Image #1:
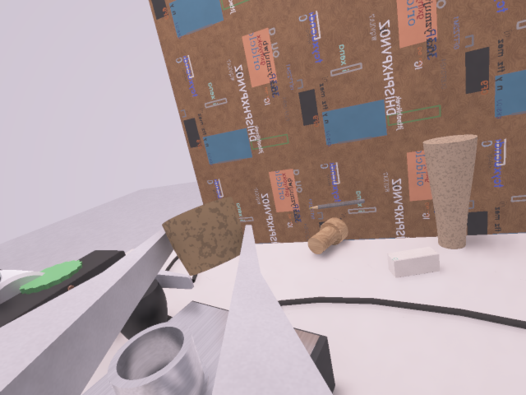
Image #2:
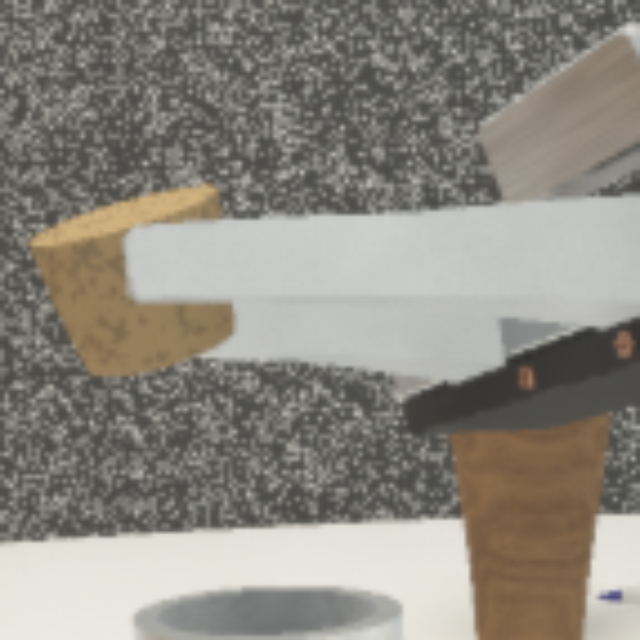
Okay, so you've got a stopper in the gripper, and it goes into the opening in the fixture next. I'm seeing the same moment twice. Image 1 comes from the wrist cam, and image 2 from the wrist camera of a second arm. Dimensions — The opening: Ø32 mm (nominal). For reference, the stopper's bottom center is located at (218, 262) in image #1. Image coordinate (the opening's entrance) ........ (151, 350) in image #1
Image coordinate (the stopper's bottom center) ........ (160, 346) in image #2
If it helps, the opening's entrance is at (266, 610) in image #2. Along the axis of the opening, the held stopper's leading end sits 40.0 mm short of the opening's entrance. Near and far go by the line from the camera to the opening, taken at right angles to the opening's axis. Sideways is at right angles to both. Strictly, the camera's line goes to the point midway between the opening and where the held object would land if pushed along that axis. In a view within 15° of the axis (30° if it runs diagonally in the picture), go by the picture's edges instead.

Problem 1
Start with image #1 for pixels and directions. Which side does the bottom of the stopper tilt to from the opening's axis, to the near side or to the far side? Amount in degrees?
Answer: 21° to the near side

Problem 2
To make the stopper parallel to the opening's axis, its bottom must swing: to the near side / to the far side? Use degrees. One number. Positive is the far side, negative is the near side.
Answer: 21

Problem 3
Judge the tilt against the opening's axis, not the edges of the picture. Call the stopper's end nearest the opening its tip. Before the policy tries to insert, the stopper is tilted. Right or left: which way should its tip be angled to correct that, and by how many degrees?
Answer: Left, 3 degrees

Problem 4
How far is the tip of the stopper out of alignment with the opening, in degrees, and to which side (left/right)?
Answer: 3 degrees, right
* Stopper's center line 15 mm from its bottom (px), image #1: (206, 231)
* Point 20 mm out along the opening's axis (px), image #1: (138, 316)
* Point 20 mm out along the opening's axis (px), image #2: (260, 473)
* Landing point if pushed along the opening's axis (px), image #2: (172, 569)
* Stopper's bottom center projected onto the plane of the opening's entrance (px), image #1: (238, 335)

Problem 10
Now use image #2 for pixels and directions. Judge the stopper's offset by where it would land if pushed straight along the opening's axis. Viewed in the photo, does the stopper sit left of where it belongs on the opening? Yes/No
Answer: Yes

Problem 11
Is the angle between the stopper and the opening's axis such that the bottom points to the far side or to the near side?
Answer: Far side

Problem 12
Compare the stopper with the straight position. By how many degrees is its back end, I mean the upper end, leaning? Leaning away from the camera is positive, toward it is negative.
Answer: -18°
